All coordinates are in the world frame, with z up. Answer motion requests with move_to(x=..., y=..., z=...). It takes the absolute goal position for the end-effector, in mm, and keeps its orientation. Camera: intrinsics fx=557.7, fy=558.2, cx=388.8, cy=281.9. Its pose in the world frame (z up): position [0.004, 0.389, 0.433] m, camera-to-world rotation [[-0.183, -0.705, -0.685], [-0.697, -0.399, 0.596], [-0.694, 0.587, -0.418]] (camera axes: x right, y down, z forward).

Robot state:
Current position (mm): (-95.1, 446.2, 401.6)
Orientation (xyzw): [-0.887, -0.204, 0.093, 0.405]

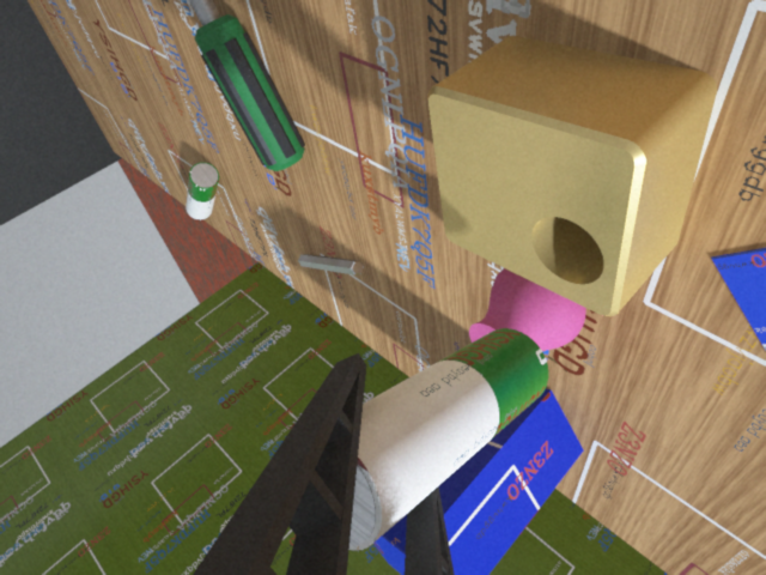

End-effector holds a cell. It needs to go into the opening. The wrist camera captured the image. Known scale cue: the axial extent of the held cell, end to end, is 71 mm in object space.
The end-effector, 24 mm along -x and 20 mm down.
move_to(x=-119.1, y=446.2, z=381.6)
